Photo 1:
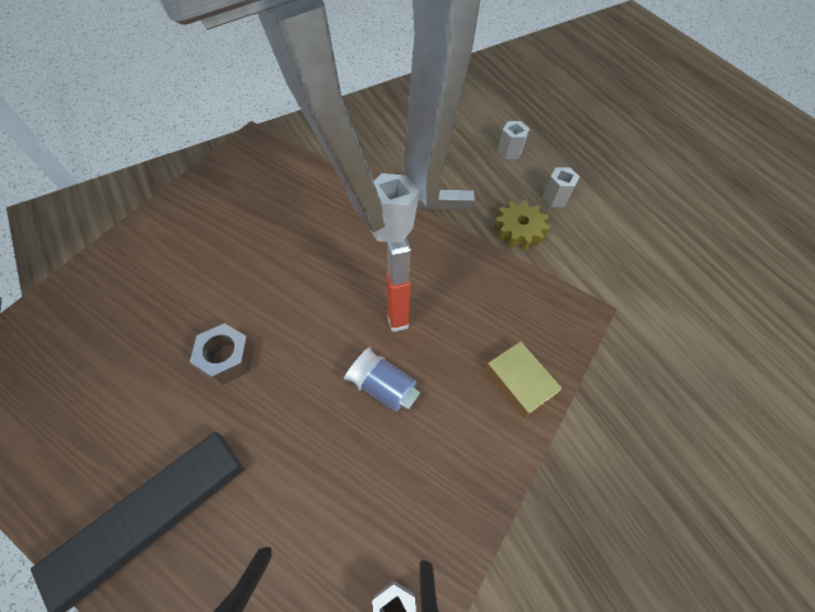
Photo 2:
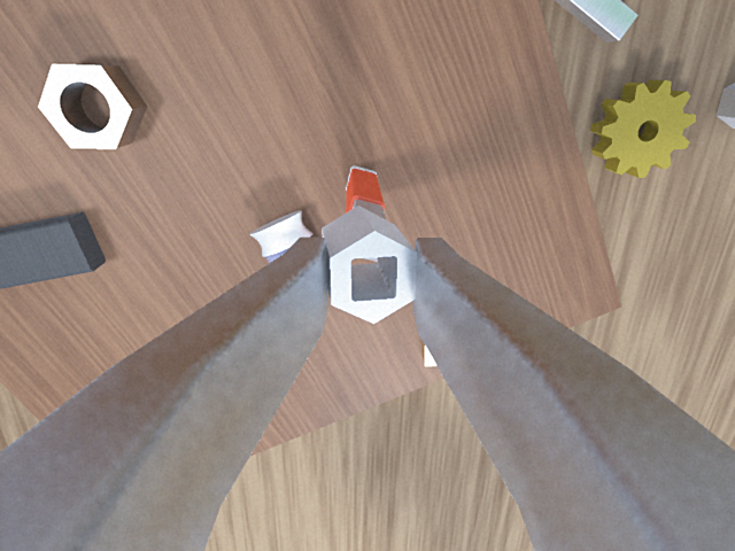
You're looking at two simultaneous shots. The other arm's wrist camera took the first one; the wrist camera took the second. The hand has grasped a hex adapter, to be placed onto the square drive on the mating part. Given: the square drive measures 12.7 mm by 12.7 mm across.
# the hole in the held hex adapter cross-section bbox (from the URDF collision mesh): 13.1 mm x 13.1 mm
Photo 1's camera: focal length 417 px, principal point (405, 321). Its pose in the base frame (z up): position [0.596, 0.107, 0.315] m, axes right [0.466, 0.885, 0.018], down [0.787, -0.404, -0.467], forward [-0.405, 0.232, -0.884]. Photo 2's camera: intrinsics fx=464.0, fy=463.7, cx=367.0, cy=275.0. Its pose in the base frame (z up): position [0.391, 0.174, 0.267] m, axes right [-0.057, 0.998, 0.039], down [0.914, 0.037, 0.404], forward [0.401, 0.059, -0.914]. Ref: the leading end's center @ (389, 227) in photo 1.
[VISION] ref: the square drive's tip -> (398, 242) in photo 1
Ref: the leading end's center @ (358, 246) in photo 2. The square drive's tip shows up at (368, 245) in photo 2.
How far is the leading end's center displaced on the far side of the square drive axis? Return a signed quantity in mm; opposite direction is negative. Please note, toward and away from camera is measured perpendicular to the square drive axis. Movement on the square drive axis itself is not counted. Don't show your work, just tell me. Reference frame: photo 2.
-4.5
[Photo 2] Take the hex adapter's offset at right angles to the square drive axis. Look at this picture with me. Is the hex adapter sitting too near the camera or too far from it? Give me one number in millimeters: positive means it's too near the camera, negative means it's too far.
+4.5 mm
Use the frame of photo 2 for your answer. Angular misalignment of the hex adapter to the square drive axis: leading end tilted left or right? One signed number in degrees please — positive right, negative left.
-8
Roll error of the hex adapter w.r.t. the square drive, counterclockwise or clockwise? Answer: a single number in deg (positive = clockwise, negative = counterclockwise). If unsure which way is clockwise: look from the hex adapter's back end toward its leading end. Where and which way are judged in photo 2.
-16
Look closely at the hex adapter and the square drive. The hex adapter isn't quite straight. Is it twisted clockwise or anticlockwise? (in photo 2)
anticlockwise
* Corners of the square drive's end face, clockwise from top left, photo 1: (388, 238), (404, 234), (409, 247), (392, 251)
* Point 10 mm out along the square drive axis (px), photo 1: (398, 232)
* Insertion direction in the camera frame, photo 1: [-0.02, 0.47, 0.88]
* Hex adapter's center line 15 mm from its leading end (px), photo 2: (366, 262)
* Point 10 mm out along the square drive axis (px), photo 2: (370, 254)
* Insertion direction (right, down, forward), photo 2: [-0.04, -0.40, 0.91]
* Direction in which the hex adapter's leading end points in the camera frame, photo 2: [-0.17, -0.38, 0.91]
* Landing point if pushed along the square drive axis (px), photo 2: (357, 234)
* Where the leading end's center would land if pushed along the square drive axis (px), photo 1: (389, 240)
